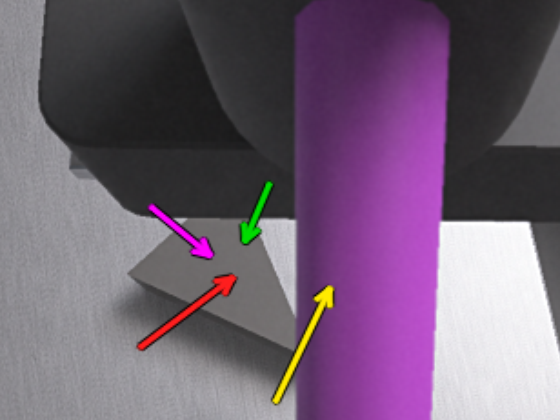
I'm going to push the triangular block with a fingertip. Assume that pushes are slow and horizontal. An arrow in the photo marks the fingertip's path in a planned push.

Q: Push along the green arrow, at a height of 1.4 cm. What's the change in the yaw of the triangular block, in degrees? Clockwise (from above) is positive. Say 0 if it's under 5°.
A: -19
